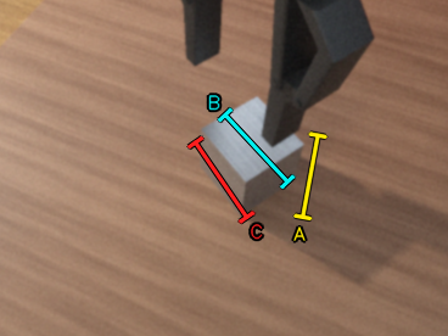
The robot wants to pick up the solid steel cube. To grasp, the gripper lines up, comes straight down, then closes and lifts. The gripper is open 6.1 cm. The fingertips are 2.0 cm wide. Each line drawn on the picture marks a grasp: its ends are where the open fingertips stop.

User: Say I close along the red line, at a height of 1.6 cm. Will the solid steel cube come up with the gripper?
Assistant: Yes
